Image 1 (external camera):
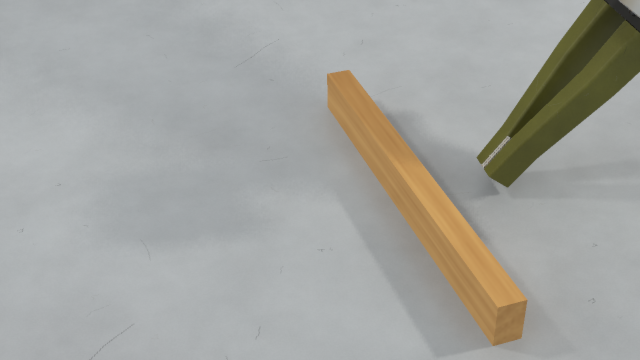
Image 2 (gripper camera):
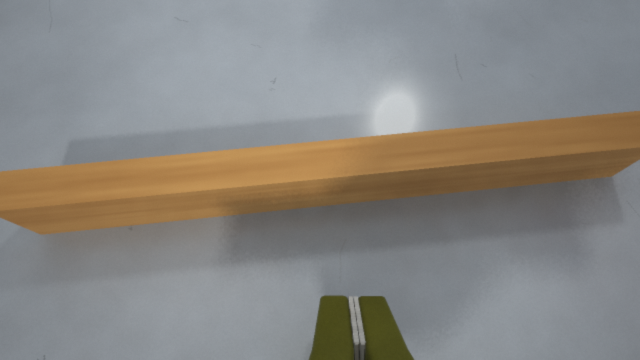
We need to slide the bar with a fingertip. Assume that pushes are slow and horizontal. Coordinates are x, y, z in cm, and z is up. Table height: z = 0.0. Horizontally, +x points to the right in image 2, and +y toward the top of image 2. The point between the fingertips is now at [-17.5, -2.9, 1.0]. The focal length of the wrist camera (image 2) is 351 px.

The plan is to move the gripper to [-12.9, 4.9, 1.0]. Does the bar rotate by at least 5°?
Yes

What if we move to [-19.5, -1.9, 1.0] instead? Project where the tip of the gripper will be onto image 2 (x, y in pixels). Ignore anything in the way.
[295, 290]
